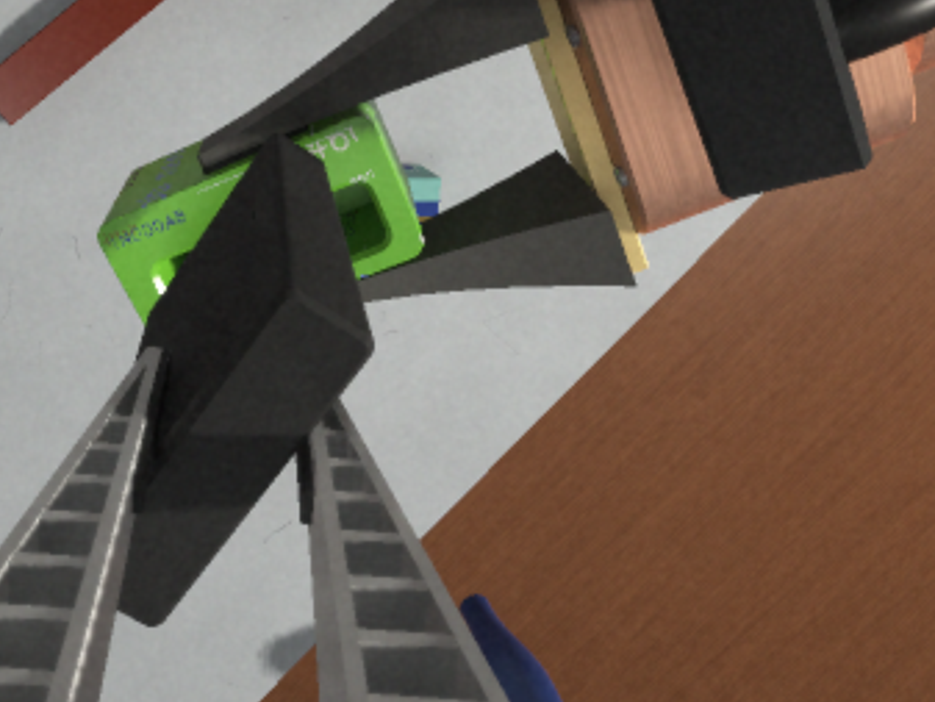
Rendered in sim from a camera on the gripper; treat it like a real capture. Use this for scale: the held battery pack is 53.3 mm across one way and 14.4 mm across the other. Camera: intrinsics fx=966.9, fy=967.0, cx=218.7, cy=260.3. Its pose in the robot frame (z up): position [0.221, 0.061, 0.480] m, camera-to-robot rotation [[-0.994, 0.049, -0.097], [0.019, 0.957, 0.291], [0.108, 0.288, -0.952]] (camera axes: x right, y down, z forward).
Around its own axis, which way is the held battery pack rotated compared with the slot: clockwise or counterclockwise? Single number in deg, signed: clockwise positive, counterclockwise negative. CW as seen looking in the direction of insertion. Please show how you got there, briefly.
Across its tip, its midline runs from [210, 228] to [257, 257]
Matched to the slot, that would run from [222, 218] to [245, 266]
So it's rolled about 32° counterclockwise
Answer: -32
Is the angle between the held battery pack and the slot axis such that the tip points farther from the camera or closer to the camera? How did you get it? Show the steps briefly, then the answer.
Tip at [234, 242]
50 mm back along its center line: [227, 330]
If it were straight, that would be at [210, 351]
The difference has a component of 22.9 px closer to the camera
At about 4.95 px/mm, that's 22.9 / 4.95 = 4.6 mm
Its rear end leans asin(4.6 / 50) = 5° that way, so its tip points farther from the camera
Answer: farther
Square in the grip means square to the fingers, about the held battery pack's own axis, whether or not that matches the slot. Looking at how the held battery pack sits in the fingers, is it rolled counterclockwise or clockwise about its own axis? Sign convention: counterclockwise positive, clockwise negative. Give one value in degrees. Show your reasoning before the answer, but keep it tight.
Across its tip, its midline runs from [210, 228] to [257, 257]
Square in the fingers, that would run from [206, 241] to [261, 244]
So it's rolled about 30° clockwise
Answer: -30
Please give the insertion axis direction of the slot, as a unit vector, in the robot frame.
[-0.20, -0.12, -0.97]
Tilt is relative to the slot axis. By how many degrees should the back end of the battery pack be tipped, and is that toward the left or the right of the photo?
3°, toward the left.
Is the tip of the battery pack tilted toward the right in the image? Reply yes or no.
no
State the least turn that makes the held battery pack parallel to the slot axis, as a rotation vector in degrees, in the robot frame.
[-5, 3, 1]
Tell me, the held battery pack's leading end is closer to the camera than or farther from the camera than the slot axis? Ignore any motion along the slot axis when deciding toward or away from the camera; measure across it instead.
closer
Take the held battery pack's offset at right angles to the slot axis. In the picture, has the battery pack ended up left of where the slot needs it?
Yes
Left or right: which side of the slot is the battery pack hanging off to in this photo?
left
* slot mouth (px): [269, 255]
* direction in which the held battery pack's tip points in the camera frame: [0.04, -0.33, 0.94]
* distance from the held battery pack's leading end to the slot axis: 11.7 mm
